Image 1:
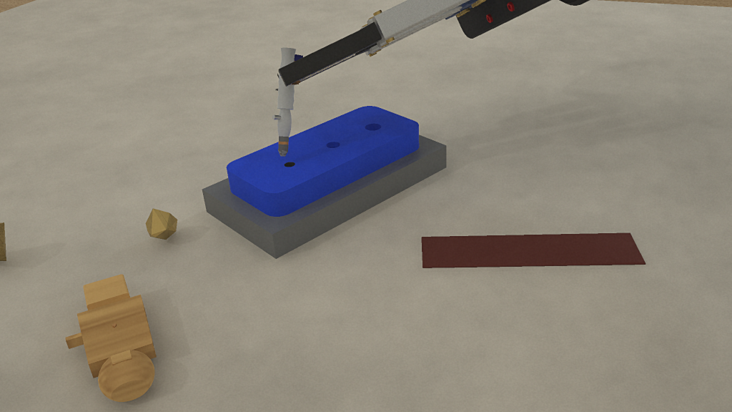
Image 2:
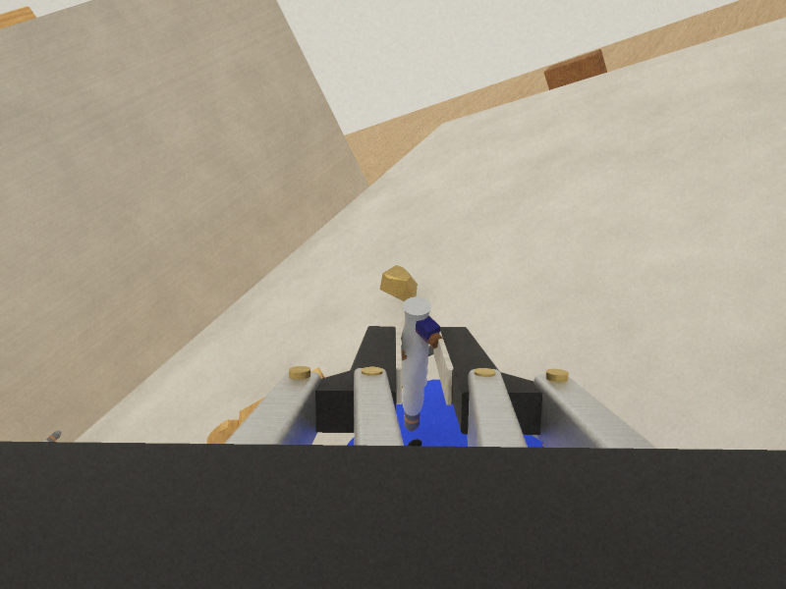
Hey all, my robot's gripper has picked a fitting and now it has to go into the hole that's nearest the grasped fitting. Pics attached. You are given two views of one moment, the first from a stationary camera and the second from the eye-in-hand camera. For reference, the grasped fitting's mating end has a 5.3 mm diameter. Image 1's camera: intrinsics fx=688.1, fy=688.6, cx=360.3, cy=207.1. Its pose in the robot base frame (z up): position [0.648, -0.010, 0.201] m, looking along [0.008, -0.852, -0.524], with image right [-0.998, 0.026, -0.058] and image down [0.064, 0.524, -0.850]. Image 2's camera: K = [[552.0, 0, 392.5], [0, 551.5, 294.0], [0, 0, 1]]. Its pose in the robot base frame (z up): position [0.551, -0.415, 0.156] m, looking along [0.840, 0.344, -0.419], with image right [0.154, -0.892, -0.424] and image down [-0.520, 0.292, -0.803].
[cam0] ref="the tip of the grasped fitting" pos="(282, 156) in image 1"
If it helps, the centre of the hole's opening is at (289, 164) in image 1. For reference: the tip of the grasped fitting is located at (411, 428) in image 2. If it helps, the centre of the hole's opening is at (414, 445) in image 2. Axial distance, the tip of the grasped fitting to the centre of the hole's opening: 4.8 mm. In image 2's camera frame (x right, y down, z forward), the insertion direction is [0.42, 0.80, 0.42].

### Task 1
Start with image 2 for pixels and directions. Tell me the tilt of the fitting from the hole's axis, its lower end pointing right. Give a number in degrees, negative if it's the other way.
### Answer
-20
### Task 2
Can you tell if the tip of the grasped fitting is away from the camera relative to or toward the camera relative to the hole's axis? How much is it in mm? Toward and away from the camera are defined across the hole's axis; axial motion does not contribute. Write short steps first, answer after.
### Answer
Image 2: lower end at (411, 428), hole at (414, 445)
Image 1: lower end at (282, 156), hole at (289, 164)
Let g be the gap along the axis, d the offset away from image 2's camera, and s the offset to the right in image 2
s ≈ 2.1 mm
In image 2 it looks 5.3 mm out along the axis: 0.78 g + 0.63 d = 5.3
In image 1 it looks -3.1 mm across the axis (right is positive): -0.93 d - 0.37 s = -3.1
Solving: g = 4.8 mm, d = 2.5 mm
So: away, 2.5 mm
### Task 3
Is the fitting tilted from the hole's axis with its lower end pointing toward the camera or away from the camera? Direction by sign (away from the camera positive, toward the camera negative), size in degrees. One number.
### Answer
20
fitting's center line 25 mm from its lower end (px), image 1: (285, 109)
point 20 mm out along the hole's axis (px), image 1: (285, 130)
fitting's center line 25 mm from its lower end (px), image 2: (413, 380)
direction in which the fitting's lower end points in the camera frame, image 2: [-0.01, 0.78, 0.63]
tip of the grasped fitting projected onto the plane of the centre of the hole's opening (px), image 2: (417, 438)
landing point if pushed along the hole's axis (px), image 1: (283, 164)
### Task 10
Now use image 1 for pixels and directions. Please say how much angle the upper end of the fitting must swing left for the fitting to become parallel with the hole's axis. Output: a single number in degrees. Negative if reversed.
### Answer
10
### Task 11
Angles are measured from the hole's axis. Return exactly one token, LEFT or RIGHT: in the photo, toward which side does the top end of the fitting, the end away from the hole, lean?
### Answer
RIGHT
